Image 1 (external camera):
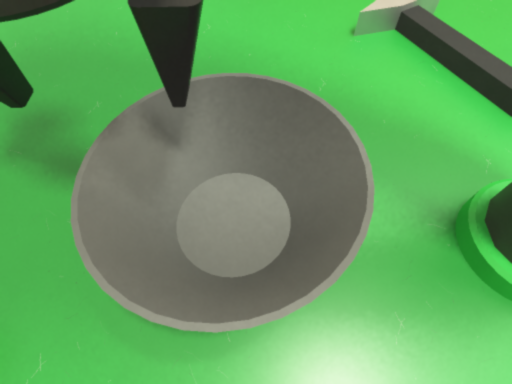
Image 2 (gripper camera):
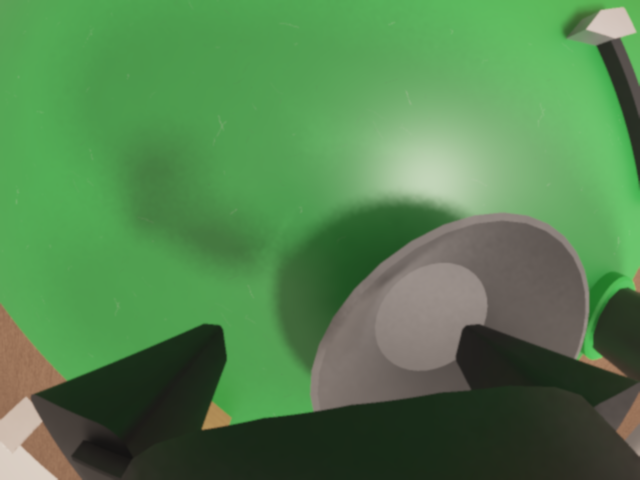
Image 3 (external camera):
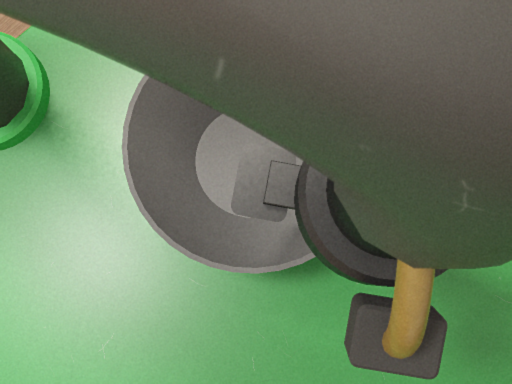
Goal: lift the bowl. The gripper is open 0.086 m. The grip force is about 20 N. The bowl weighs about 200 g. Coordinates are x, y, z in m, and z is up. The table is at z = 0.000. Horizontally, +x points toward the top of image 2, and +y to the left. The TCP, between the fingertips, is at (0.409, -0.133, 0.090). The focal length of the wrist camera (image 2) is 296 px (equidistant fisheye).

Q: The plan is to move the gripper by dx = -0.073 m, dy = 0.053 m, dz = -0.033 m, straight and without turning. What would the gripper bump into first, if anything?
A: The bowl

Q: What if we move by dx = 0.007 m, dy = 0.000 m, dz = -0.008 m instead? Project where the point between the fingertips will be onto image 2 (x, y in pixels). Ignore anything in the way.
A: (345, 320)

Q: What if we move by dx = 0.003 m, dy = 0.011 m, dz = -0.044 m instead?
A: (316, 294)

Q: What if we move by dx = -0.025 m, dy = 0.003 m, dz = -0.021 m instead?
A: (333, 369)

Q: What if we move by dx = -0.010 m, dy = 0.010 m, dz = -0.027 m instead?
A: (317, 335)

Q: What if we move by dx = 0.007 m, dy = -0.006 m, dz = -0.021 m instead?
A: (357, 305)

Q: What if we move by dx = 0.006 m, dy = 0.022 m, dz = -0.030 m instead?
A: (290, 299)

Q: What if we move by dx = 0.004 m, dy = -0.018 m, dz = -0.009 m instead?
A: (391, 325)
